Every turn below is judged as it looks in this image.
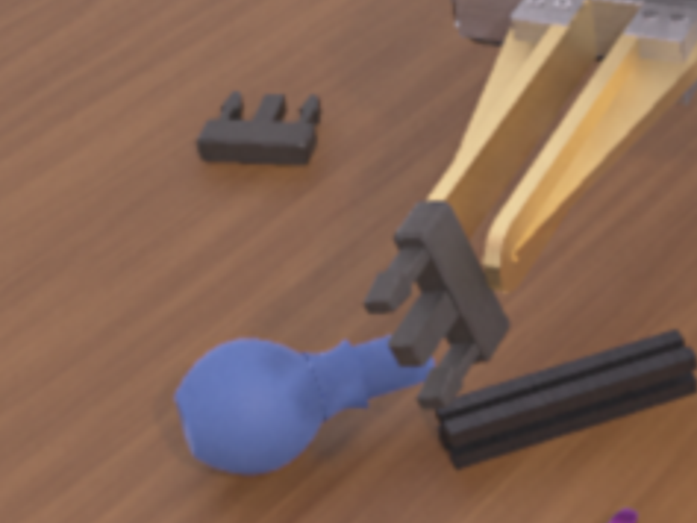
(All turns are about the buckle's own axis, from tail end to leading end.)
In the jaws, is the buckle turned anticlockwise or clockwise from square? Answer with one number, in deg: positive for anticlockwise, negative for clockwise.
17
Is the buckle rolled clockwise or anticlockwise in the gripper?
Anticlockwise
